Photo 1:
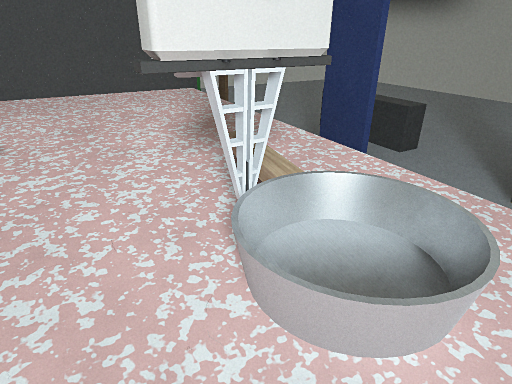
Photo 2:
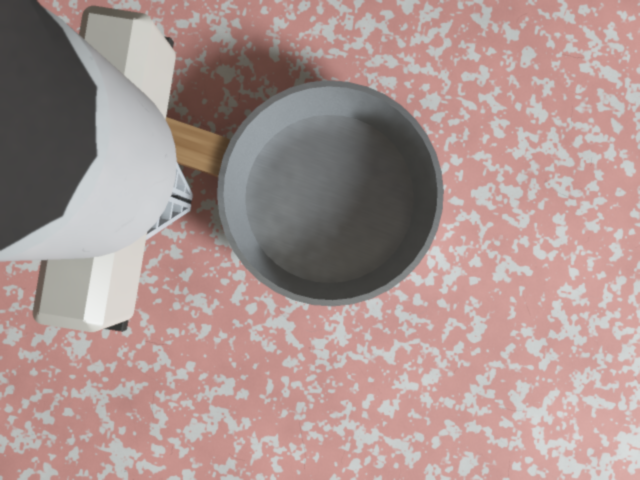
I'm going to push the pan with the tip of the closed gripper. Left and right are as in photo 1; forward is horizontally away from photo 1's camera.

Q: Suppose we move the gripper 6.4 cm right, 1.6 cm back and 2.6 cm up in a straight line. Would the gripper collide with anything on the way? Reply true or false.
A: true
